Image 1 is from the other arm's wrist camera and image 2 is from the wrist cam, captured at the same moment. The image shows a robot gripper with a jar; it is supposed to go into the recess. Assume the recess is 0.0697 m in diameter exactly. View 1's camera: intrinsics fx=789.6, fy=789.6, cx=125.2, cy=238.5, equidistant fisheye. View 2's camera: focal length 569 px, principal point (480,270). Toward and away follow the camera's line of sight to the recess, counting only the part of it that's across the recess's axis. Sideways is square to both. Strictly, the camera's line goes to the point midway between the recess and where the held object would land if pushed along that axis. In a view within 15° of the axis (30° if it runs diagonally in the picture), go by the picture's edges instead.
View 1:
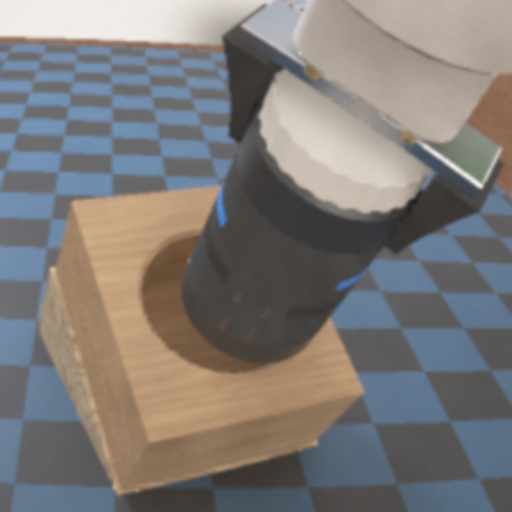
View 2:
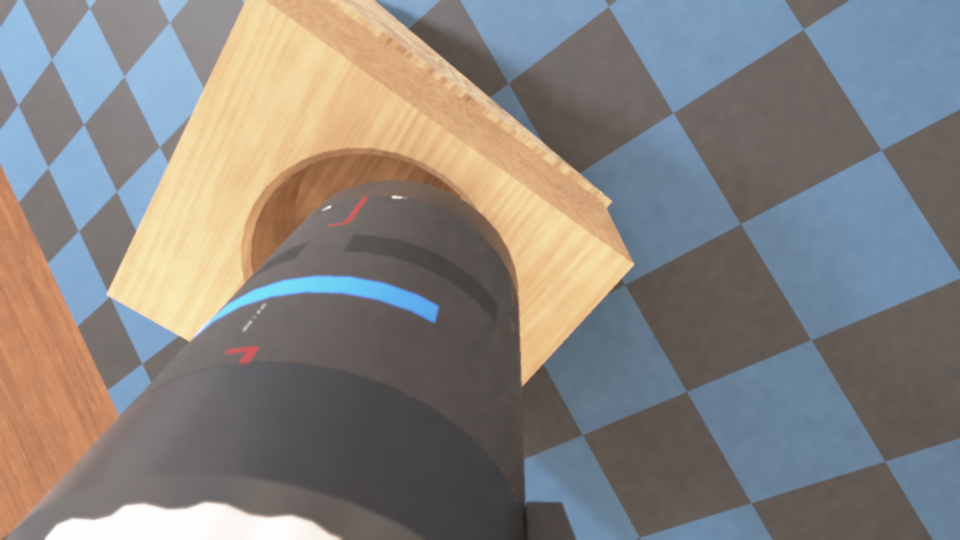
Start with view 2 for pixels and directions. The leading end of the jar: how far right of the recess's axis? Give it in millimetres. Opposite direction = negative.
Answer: 9.2

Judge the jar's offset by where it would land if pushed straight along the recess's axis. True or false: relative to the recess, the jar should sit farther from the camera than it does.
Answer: True

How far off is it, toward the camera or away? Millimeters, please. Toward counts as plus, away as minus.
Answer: +5.7 mm
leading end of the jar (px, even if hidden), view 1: (250,300)
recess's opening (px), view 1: (222,298)
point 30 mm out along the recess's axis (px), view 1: (244,258)
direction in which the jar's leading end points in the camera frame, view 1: [-0.19, 0.58, 0.79]
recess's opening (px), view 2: (370,278)
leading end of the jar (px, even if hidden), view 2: (403,289)
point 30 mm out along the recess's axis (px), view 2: (342,333)
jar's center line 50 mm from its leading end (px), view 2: (358,411)
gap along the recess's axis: 8.7 mm
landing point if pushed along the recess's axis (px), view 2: (408,275)
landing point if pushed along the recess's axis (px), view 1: (243,311)
